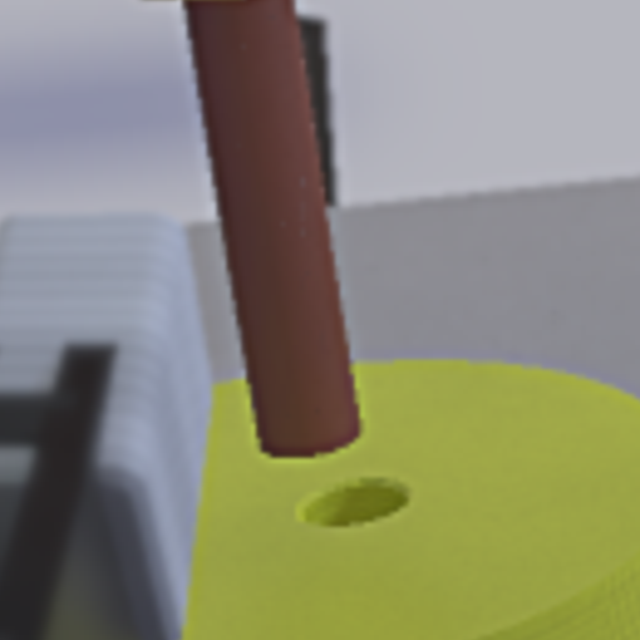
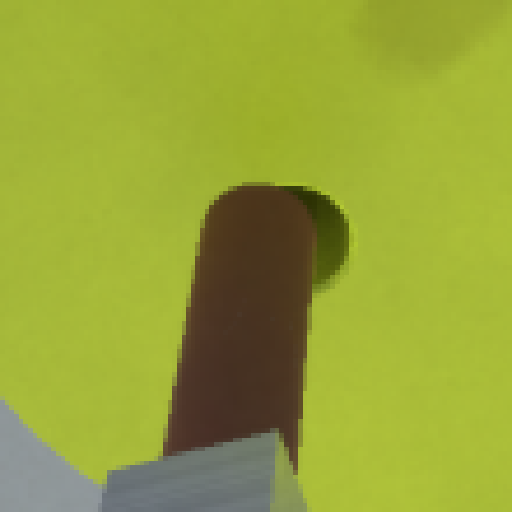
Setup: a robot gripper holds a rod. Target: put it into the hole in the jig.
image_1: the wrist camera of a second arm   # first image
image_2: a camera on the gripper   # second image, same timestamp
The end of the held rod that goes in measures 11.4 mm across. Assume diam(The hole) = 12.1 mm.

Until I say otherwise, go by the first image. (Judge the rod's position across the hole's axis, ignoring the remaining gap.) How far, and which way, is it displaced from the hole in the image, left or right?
3.6 mm left
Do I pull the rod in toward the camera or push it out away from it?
Push it out away from the camera, 5.8 mm.
